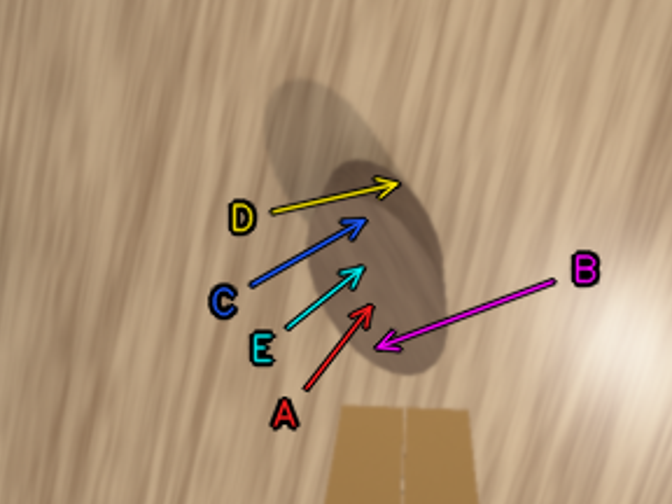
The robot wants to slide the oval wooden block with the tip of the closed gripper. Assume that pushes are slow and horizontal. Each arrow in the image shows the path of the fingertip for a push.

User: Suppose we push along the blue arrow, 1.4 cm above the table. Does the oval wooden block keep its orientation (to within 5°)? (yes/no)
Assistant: no
